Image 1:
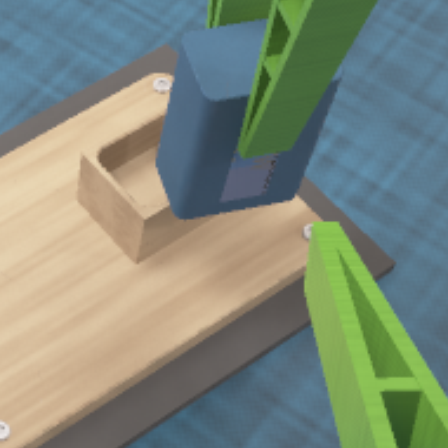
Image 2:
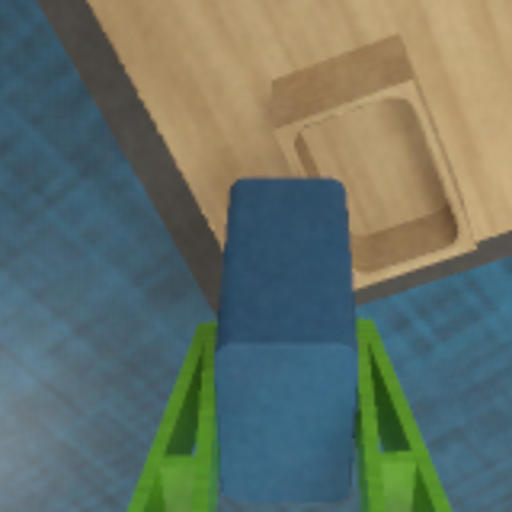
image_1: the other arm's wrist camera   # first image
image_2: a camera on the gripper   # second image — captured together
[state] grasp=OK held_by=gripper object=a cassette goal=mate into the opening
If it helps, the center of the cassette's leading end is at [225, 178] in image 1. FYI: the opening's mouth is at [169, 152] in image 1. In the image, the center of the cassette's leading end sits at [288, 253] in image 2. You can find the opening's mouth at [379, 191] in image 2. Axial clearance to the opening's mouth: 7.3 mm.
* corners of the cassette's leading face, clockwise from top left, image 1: [151, 157], [271, 136], [299, 199], [176, 222]
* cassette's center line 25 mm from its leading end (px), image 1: [246, 107]
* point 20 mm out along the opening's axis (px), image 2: [389, 260]
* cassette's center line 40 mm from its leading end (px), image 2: [286, 423]
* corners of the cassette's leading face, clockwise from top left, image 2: [228, 176], [346, 176], [342, 323], [234, 323]
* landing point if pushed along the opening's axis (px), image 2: [287, 229]
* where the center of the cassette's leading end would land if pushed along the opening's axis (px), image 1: [219, 197]
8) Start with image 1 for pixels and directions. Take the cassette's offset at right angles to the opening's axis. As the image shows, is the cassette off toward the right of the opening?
Yes
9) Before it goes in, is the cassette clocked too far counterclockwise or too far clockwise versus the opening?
clockwise
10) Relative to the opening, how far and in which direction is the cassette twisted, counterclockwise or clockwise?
It's twisted 22.2° clockwise.
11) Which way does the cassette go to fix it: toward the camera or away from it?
Away from the camera, 9.7 mm.
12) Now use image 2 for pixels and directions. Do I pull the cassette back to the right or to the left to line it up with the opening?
right
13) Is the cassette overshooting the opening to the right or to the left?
left
